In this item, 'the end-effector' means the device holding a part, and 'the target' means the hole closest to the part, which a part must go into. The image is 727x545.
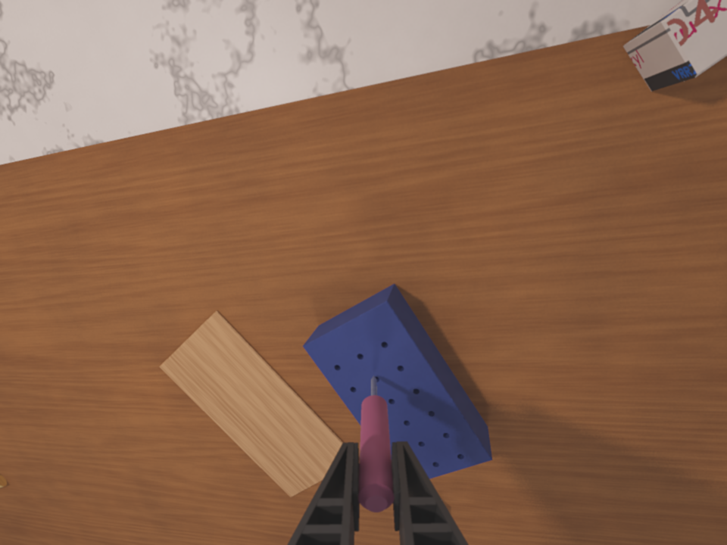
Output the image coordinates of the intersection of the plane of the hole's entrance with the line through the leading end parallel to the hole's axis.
[374, 374]

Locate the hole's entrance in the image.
[376, 379]

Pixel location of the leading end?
[373, 375]

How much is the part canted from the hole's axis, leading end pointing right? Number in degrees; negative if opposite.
-11

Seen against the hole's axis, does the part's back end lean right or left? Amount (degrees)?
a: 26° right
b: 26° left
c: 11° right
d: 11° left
c

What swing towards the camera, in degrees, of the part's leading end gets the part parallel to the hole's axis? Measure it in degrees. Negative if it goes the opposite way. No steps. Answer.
6

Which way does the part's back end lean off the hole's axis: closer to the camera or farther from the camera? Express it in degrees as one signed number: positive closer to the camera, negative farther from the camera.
6

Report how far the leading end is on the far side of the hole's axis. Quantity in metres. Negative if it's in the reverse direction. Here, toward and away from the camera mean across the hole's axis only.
-0.0025

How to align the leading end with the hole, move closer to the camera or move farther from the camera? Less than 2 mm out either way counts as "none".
Farther

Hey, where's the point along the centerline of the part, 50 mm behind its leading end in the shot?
[375, 462]

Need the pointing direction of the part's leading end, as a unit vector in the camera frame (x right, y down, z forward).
[0.01, -0.29, 0.96]
